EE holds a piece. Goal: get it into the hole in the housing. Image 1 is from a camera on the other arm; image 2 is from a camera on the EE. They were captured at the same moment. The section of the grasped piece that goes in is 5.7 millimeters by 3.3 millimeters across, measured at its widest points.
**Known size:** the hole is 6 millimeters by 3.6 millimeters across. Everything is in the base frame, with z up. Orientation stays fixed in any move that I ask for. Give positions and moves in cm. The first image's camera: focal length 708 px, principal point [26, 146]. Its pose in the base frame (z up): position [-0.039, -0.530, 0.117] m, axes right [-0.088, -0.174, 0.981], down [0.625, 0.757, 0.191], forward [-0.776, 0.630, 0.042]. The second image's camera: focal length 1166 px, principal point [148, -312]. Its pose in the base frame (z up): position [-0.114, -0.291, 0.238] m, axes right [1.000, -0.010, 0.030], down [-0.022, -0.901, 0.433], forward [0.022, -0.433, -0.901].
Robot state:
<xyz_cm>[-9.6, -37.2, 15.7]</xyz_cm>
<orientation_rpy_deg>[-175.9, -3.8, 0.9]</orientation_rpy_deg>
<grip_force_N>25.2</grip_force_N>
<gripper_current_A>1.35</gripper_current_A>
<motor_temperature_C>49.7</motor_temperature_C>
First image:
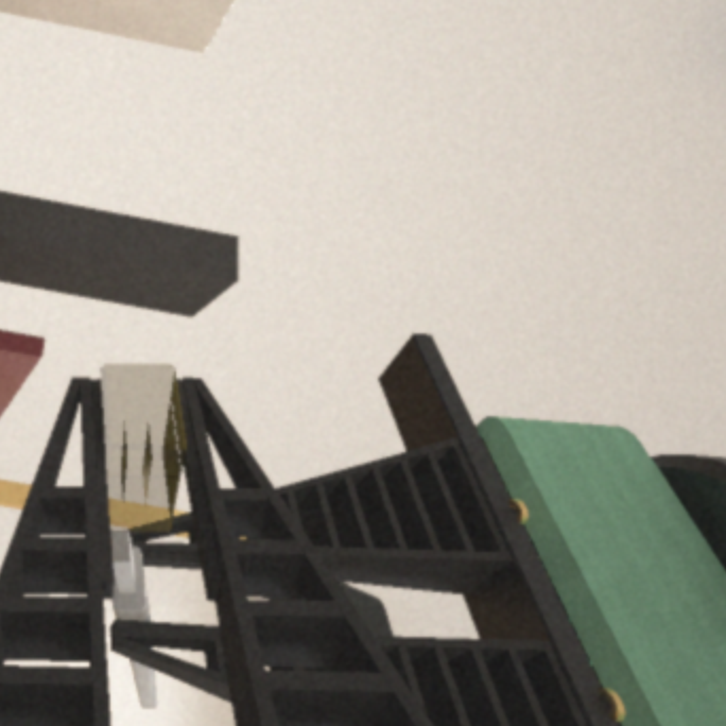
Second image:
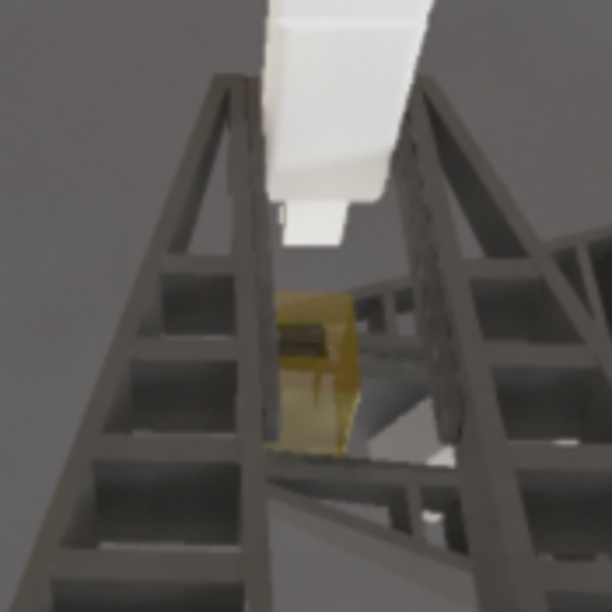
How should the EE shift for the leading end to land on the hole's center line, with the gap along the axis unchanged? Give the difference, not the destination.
[0.1, 0.0, 0.1]
